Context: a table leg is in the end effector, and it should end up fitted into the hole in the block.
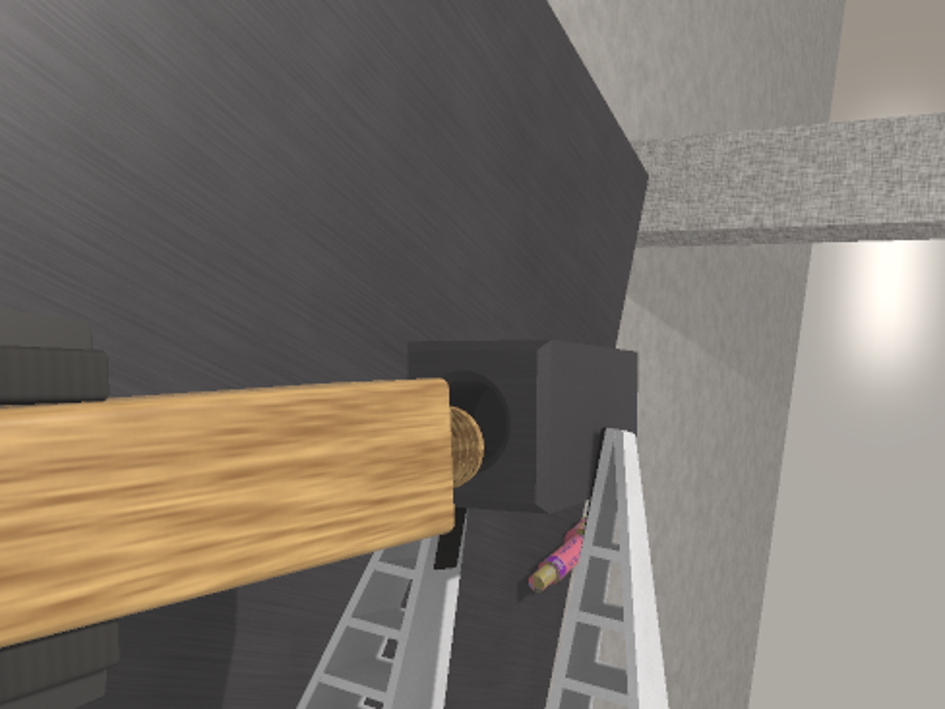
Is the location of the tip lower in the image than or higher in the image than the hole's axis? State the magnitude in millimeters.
4.1 mm lower
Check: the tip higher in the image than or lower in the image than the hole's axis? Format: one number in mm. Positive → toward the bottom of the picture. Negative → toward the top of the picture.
4.1
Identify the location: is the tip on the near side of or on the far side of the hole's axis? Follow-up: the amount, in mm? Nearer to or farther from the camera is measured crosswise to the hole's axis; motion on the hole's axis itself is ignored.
1.1 mm to the far side
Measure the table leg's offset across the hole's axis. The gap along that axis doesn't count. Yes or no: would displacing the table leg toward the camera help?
Yes
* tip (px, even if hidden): (448, 446)
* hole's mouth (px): (462, 423)
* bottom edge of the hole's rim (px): (467, 467)
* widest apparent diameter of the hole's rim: 89 px
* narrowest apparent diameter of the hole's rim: 78 px
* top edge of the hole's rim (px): (458, 379)
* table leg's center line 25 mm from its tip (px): (373, 458)
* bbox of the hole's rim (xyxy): [424, 379, 502, 467]
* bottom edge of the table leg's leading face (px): (452, 484)
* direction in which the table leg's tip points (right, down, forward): [0.38, -0.04, 0.92]
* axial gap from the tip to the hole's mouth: 4.5 mm
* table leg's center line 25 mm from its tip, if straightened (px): (373, 456)
